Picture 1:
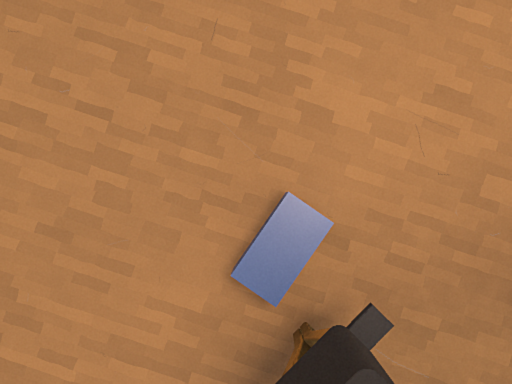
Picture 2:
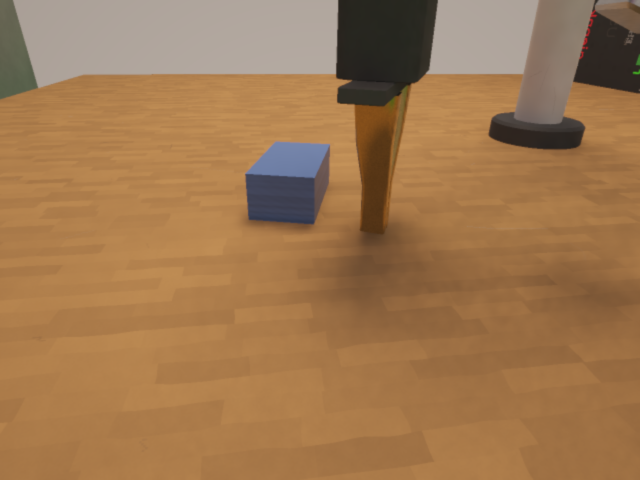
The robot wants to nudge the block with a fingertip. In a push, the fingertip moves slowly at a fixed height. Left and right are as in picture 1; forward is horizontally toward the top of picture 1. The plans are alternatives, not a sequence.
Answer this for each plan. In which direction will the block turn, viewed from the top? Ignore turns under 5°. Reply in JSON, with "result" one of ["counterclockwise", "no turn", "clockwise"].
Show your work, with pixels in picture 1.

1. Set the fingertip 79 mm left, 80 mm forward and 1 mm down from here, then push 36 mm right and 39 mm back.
Center of mass: (281, 247)
Path: (204, 232) to (249, 282)
Looking along the push, its line passes 37 mm right of the center of mass.
Pushing on the right turns it counterclockwise.
Answer: {"result": "counterclockwise"}

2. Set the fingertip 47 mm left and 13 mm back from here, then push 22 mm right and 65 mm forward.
Center of mass: (281, 247)
Path: (244, 350) to (272, 268)
Looking along the push, its line passes 1 mm left of the center of mass.
That leaves almost no lever to turn it.
Answer: {"result": "no turn"}

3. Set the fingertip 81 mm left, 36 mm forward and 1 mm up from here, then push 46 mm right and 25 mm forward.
Center of mass: (281, 247)
Path: (202, 288) to (261, 256)
The line of the push goes through the center of mass.
That leaves almost no lever to turn it.
Answer: {"result": "no turn"}

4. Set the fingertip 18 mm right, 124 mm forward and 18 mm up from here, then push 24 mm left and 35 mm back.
Center of mass: (281, 247)
Path: (332, 174) to (299, 221)
Looking along the push, its line passes 1 mm right of the center of mass.
That leaves almost no lever to turn it.
Answer: {"result": "no turn"}
